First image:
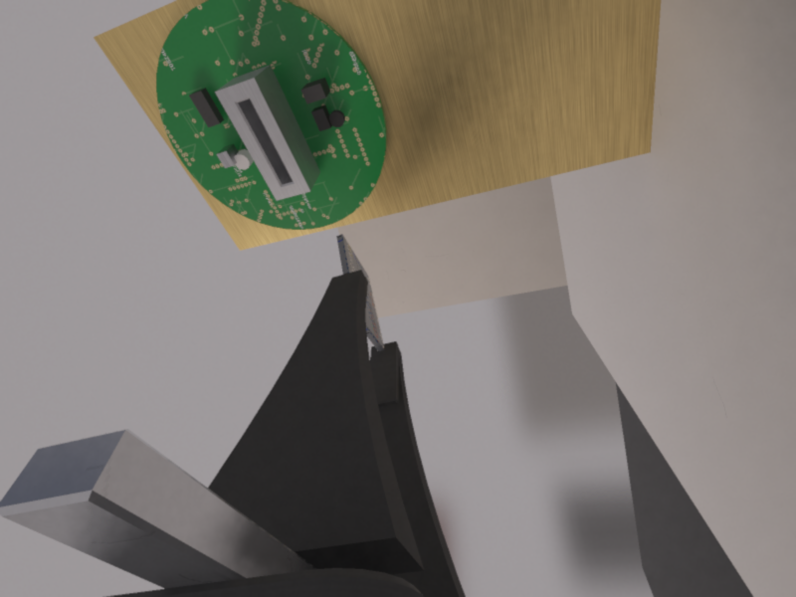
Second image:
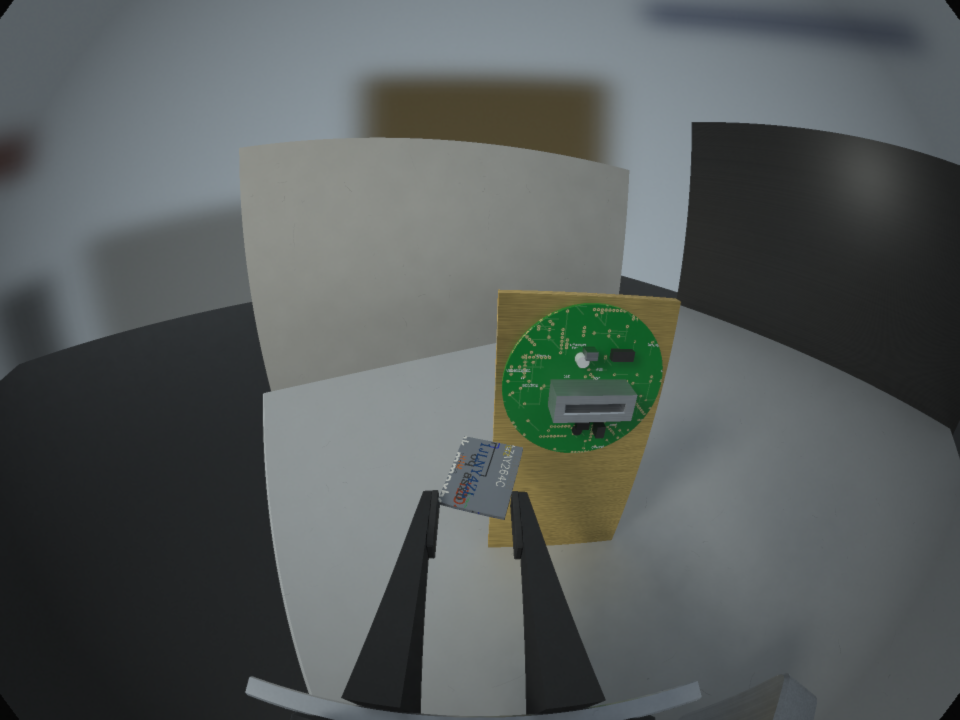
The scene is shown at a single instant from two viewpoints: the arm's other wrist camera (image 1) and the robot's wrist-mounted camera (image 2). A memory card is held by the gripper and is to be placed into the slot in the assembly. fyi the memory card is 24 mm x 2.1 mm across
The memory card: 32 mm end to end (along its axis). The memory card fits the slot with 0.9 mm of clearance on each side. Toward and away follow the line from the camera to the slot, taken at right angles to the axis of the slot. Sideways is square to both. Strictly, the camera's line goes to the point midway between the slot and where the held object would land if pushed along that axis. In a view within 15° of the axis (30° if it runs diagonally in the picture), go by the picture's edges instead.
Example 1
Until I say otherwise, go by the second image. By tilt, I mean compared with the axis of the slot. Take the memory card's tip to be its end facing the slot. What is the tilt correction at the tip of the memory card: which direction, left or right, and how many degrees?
Left, 19°
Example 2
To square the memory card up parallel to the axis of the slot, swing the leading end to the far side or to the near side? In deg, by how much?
8° to the far side
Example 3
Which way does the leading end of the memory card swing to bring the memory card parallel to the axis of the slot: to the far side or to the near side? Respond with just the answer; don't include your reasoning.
far side
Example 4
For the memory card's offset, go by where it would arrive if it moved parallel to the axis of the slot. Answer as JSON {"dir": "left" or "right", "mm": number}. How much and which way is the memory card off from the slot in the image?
{"dir": "left", "mm": 43.3}
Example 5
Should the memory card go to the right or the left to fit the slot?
It should go to the right.
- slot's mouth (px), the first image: (266, 145)
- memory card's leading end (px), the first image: (353, 257)
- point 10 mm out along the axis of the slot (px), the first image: (254, 159)
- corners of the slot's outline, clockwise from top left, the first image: (236, 103), (248, 99), (292, 182), (281, 185)
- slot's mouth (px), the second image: (596, 409)
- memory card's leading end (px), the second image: (493, 443)
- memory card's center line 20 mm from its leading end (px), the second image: (479, 483)
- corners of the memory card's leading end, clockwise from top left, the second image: (464, 435), (523, 447), (522, 450), (464, 438)
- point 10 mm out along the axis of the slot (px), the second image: (603, 423)
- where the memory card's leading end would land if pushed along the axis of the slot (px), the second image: (492, 435)
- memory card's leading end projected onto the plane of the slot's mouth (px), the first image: (356, 248)
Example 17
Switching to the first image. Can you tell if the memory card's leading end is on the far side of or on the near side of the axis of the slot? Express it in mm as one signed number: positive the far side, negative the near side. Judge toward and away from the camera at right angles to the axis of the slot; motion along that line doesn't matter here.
18.8
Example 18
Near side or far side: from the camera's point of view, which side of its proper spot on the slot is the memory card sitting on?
Far side
